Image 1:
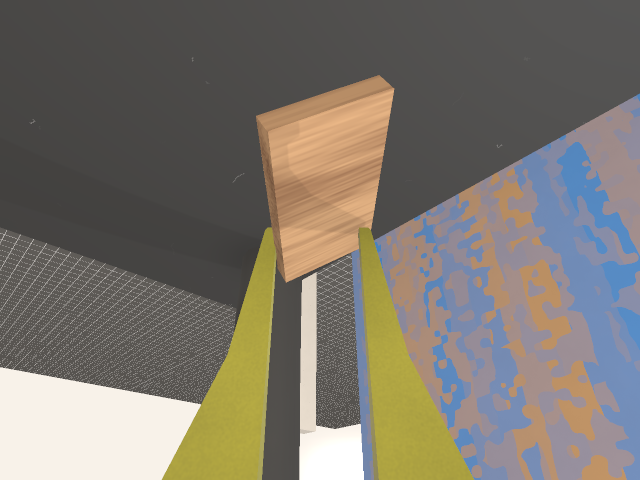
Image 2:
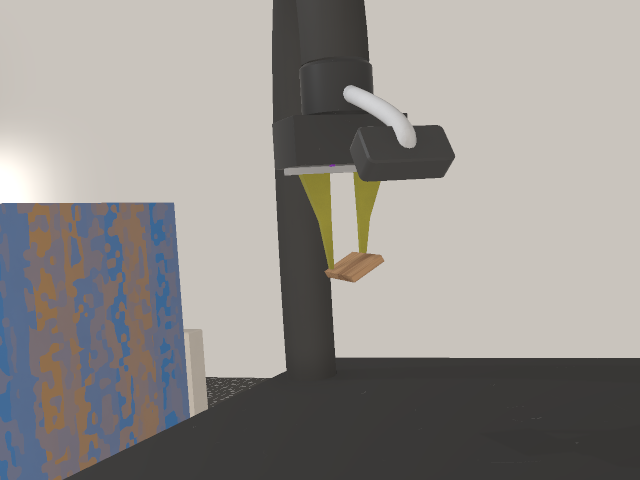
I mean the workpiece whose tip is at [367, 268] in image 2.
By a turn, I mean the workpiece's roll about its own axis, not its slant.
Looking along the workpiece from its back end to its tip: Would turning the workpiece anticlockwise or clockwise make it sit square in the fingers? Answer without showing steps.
Anticlockwise
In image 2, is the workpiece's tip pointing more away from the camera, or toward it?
Toward
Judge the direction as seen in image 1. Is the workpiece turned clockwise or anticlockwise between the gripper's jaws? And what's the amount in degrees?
Anticlockwise, 29°
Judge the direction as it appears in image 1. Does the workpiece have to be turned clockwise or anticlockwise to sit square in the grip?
Clockwise
